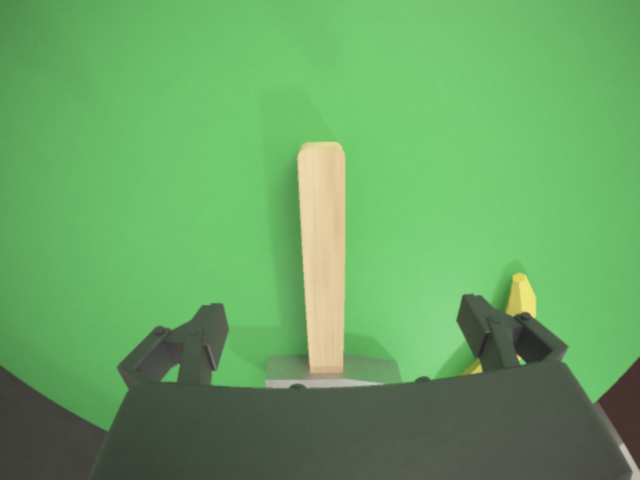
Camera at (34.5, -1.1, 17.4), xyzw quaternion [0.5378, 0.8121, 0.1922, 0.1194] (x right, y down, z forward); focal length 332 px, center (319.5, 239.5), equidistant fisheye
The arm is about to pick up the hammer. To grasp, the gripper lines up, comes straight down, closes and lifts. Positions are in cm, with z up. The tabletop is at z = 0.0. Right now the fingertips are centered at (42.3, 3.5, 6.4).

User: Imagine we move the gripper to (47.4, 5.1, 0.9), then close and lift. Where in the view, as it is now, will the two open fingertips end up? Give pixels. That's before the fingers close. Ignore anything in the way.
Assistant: (249, 326) and (405, 321)

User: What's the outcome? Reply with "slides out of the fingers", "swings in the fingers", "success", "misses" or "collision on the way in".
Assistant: success

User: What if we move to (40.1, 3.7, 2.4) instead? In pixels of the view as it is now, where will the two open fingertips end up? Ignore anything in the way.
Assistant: (258, 236) and (456, 230)

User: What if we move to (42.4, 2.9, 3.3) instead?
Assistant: (227, 275) and (427, 269)
